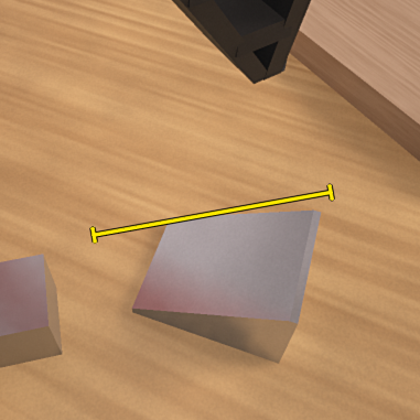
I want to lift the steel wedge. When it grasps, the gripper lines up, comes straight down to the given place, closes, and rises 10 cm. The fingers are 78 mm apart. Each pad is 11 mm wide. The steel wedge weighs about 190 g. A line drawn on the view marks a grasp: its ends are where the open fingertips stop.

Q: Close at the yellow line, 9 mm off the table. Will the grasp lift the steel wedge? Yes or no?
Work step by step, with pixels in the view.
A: Open fingertips: (93, 234) and (330, 192)
Way in: clear.
The fingers overlap it by 6 mm from their tips.
They meet a corner or a slope.
That's too steep for friction to hold.
Answer: No
